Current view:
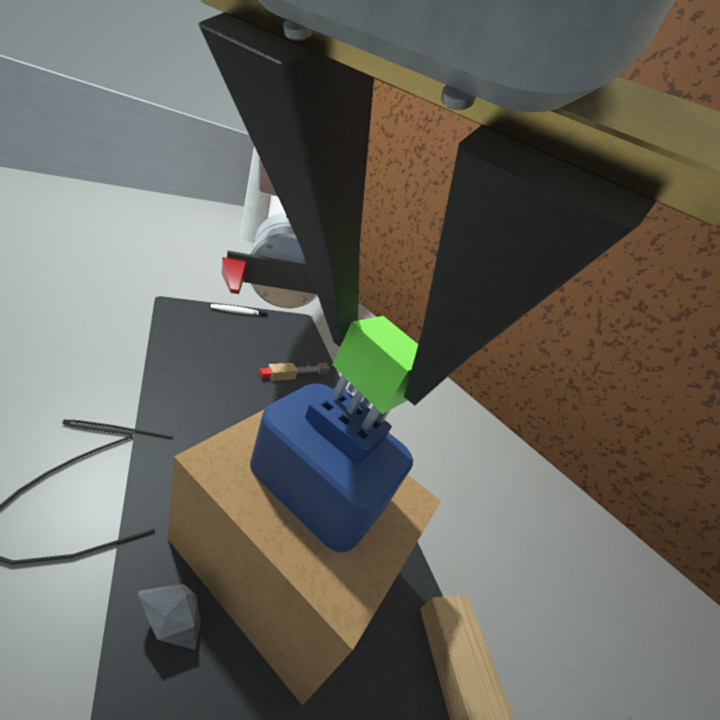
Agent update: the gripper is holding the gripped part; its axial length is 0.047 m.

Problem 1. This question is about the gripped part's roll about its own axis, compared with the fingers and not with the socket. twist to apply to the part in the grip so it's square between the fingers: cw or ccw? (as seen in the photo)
ccw

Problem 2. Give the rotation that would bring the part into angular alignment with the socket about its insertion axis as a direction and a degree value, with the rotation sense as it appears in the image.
anticlockwise 8 deg

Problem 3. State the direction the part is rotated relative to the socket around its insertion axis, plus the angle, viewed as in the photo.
clockwise, 8°

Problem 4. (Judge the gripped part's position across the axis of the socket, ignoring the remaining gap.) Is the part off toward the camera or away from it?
away

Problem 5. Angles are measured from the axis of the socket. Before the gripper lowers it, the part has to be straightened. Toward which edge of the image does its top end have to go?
Left

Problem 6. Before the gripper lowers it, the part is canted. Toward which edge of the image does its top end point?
Right

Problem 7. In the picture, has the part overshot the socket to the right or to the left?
It has overshot to the right.

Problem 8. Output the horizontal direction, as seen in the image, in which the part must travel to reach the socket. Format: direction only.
left

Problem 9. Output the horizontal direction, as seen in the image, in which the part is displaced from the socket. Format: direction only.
right
